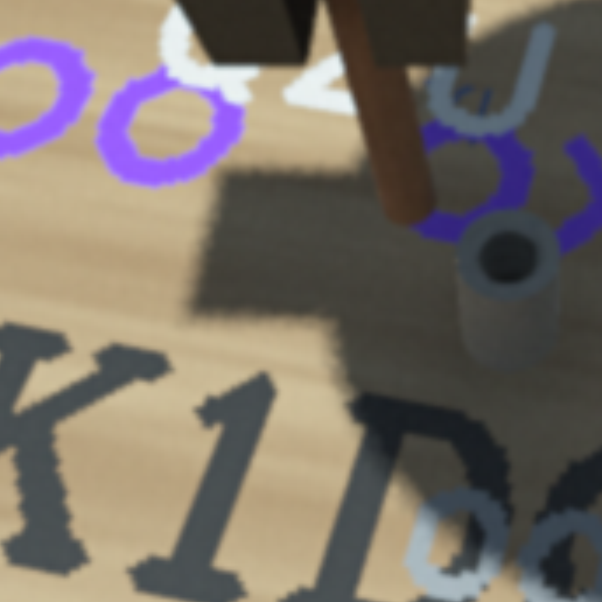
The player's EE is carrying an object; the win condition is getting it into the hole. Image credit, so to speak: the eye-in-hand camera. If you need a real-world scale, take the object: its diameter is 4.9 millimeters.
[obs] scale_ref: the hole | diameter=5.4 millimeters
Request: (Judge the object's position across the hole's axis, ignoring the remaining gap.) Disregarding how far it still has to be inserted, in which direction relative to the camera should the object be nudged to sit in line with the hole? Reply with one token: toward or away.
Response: toward
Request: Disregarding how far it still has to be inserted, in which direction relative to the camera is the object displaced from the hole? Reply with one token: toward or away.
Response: away
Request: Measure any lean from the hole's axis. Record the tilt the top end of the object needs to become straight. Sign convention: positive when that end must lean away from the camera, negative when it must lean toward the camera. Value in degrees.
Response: 3°
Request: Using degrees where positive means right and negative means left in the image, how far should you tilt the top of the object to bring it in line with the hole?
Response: 4°
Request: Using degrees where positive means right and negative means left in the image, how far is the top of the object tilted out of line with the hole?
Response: -4°
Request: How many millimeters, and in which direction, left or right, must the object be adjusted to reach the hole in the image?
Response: 8 mm, right
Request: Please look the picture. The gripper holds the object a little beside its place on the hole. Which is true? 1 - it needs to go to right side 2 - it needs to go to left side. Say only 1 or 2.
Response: 1
